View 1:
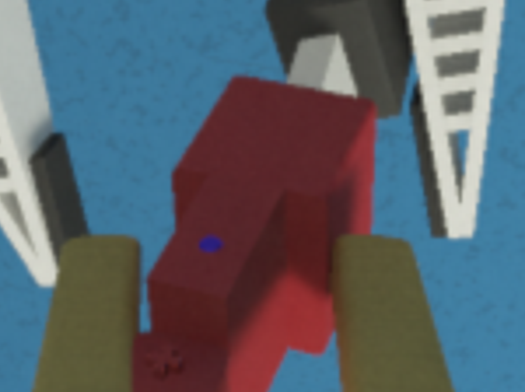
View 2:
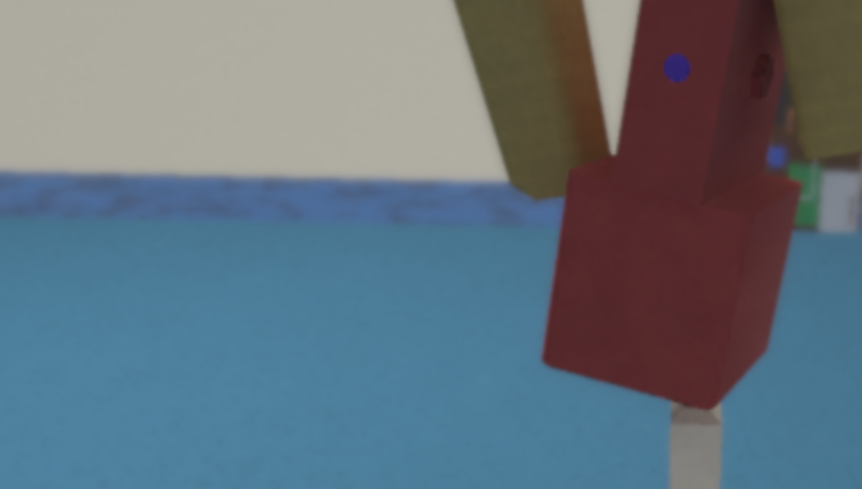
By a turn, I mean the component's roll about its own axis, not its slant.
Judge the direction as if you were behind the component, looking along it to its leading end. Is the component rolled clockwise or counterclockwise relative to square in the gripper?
Counterclockwise

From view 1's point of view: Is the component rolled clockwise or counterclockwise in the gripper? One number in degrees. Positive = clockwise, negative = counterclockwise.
-3

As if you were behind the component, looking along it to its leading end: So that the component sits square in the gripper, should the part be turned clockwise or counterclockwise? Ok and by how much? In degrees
Clockwise, 3 degrees

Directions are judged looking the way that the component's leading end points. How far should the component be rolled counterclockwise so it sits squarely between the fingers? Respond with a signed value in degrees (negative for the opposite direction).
-3
